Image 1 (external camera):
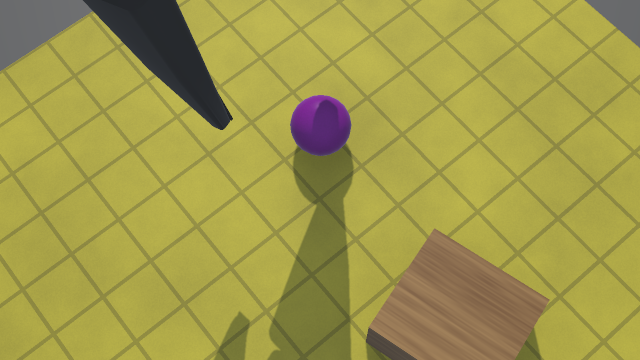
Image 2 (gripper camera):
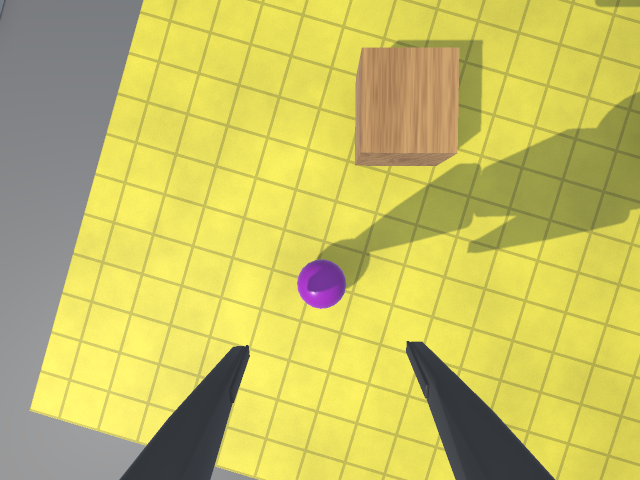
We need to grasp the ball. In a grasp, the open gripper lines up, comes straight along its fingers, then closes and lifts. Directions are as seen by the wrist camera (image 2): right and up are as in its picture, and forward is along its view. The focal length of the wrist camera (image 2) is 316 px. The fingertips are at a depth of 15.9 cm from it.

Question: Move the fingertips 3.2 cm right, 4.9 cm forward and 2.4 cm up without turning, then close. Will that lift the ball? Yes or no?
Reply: No

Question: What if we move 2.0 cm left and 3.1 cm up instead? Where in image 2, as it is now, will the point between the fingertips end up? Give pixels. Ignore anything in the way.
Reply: [287, 287]

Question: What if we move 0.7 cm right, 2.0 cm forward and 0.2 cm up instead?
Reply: [338, 332]

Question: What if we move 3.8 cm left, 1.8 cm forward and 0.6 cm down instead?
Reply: [259, 348]

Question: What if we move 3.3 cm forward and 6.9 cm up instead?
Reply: [326, 216]
